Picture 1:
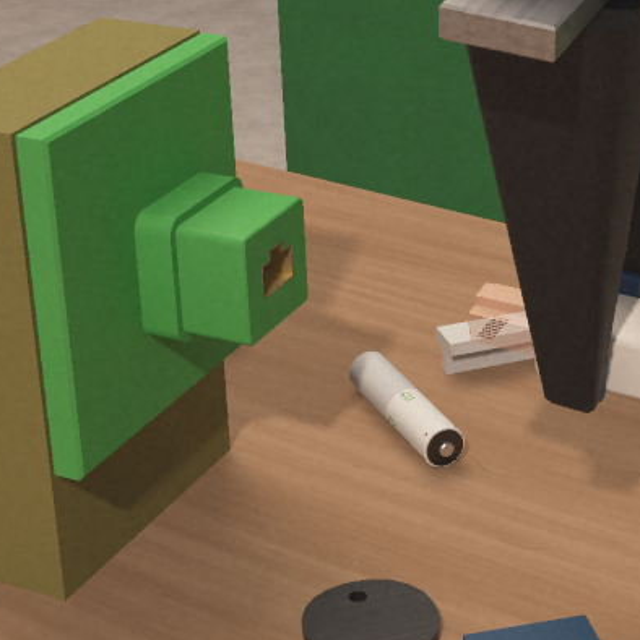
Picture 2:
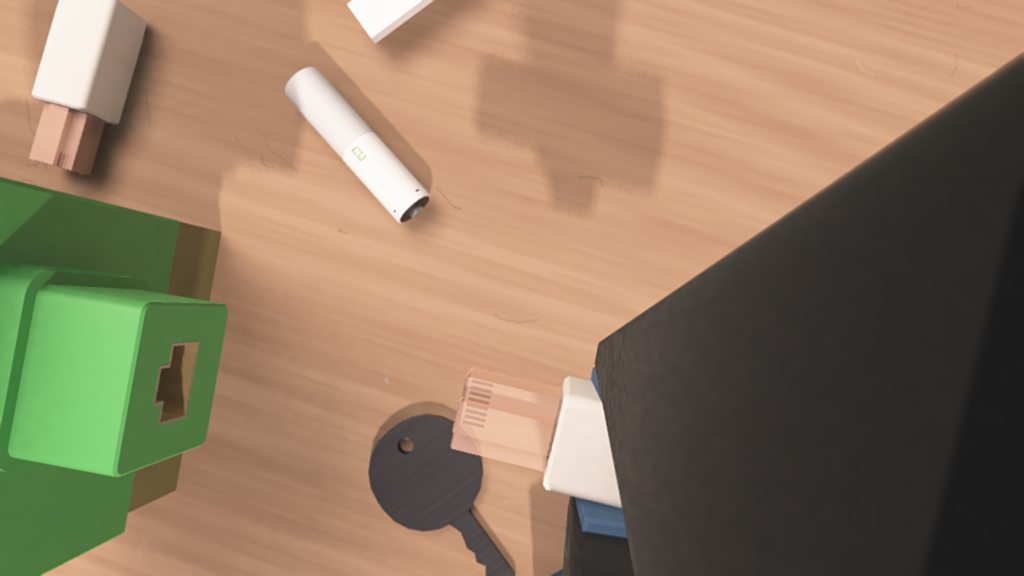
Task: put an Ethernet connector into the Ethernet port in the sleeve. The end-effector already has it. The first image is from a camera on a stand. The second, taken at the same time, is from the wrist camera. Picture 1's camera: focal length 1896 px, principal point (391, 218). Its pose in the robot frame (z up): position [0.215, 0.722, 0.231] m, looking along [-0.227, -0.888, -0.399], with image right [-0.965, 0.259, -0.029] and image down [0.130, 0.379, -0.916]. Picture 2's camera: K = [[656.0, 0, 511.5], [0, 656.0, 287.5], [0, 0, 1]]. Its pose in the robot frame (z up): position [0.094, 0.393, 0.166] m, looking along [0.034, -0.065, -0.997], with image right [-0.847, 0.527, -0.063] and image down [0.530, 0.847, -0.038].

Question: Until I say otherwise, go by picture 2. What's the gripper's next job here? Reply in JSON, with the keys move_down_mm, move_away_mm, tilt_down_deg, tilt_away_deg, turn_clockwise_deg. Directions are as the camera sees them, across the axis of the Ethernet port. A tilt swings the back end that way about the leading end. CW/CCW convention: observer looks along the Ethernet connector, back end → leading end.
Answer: {"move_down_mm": 3.9, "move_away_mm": -1.7, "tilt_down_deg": -4, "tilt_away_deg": -1, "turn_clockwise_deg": 8}
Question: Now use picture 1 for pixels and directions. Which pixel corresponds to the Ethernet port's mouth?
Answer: (277, 271)
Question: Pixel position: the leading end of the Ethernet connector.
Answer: (482, 311)
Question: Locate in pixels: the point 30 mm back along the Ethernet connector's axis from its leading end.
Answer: (620, 344)
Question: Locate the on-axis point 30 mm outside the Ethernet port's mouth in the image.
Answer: (407, 295)
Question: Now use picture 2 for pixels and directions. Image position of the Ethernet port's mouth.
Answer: (179, 381)
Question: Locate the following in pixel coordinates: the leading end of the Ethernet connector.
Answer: (461, 406)
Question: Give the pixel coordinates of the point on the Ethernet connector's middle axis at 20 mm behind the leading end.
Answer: (585, 436)
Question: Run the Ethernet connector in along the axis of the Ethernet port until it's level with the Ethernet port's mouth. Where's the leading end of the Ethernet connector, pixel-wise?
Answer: (191, 358)
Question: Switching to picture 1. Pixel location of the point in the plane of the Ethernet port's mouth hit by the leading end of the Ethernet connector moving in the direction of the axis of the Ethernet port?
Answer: (286, 274)
